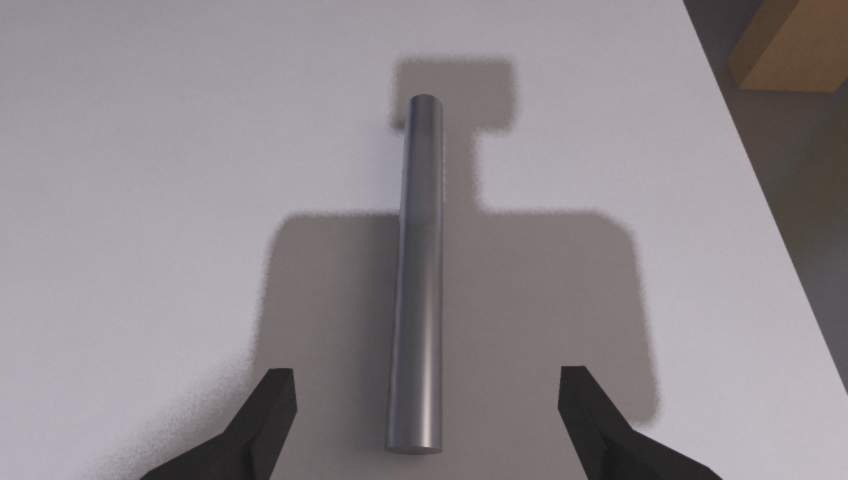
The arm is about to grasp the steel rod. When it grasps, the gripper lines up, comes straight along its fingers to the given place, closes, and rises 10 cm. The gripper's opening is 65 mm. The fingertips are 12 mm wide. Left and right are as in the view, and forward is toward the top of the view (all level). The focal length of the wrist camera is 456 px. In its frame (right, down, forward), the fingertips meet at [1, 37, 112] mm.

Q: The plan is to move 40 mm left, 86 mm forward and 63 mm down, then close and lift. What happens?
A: A finger hits the steel rod on the way in.
